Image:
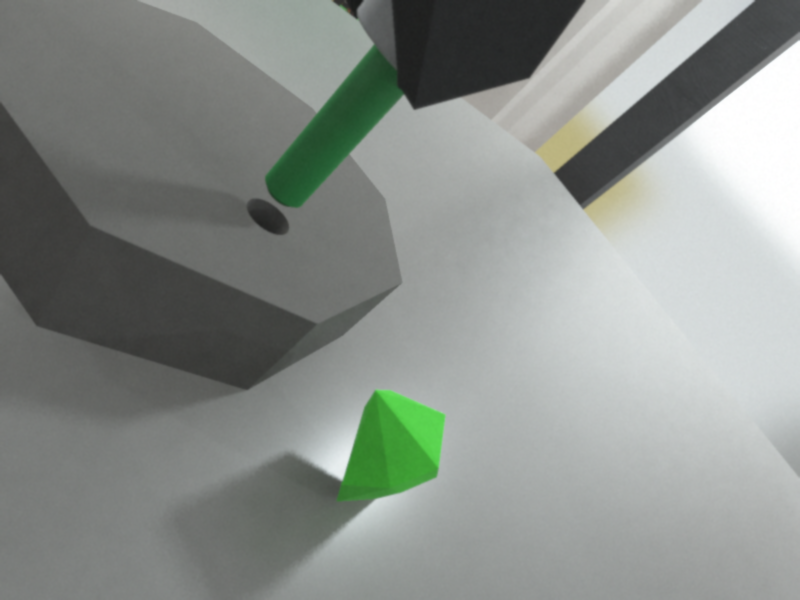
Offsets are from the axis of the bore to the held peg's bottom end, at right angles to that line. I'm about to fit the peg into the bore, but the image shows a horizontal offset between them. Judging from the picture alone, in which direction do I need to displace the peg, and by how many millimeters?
Right, 1 mm.
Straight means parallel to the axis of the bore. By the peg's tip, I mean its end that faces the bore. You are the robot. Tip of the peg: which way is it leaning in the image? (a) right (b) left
b
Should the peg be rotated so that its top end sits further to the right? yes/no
no
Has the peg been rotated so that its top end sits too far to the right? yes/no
yes
